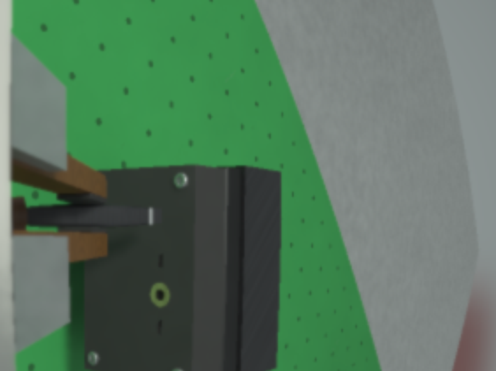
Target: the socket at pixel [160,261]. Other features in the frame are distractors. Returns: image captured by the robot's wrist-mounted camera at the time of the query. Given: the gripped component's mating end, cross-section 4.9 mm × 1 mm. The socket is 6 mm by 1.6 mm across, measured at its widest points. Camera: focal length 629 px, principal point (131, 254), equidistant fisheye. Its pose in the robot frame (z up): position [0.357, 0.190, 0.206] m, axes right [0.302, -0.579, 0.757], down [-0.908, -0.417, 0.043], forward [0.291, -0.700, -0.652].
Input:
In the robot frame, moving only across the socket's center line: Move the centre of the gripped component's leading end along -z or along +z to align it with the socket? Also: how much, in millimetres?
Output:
-z, 11.2 mm

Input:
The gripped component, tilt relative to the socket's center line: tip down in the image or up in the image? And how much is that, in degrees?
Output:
0 degrees
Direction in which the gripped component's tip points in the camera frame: [0.81, -0.03, 0.59]
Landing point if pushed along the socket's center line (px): (186, 216)

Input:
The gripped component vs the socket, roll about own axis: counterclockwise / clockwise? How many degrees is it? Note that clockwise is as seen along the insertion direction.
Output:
Hard to tell from this view: probably between 8 degrees clockwise and 31 degrees counterclockwise. I'd look again from closer, or from another side.

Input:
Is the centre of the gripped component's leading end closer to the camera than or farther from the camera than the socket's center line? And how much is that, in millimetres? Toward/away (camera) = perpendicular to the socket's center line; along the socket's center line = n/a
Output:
Closer, 11.9 mm

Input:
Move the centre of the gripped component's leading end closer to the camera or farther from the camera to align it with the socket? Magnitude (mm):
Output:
Farther, 11.9 mm

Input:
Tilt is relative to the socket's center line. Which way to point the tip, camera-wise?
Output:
Away from the camera.

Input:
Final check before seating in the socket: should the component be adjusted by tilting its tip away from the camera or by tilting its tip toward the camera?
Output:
It should be adjusted by tilting its tip 13° away from the camera.

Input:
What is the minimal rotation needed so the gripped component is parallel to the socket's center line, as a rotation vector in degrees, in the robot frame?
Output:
[12, 6, -1]
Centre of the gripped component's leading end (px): (160, 216)
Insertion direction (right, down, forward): [0.65, -0.03, 0.76]

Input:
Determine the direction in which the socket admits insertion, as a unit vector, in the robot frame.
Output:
[0.45, -0.89, 0.00]
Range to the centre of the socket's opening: 22.5 cm
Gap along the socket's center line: 14.3 mm
